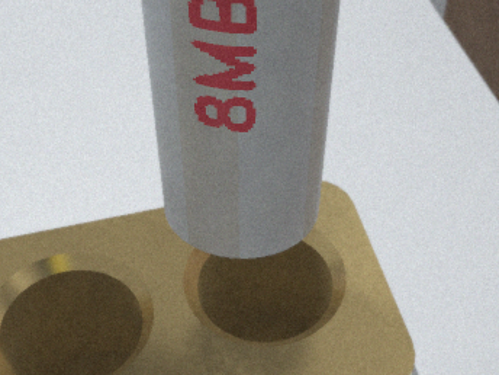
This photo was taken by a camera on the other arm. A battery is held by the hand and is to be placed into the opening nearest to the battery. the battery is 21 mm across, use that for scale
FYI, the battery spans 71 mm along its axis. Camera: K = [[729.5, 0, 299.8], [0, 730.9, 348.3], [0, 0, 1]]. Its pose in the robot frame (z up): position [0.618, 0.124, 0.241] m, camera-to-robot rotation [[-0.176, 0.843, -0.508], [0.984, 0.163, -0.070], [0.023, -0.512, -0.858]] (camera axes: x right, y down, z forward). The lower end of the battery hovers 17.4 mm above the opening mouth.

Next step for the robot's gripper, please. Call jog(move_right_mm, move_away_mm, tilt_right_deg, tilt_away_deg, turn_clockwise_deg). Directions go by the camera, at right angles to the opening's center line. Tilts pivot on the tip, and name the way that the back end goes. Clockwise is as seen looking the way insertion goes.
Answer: jog(2.9, 0.7, -3, -7, 0)
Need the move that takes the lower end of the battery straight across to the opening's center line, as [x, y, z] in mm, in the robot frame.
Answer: [-1.4, 2.6, 0.0]
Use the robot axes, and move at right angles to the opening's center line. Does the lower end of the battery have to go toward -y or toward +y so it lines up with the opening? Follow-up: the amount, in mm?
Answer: +y, 2.6 mm
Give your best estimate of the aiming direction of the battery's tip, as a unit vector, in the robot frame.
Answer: [0.14, -0.01, -0.99]
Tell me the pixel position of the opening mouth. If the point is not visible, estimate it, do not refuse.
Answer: (265, 277)
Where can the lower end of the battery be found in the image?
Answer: (242, 206)
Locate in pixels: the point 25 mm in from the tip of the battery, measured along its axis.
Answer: (241, 30)
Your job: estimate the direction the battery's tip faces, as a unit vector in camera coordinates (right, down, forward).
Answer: [-0.06, 0.62, 0.78]
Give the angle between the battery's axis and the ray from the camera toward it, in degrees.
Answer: 49°
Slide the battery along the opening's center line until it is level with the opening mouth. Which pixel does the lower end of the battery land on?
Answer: (247, 281)
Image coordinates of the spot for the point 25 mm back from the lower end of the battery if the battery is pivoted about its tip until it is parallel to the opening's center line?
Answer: (231, 47)
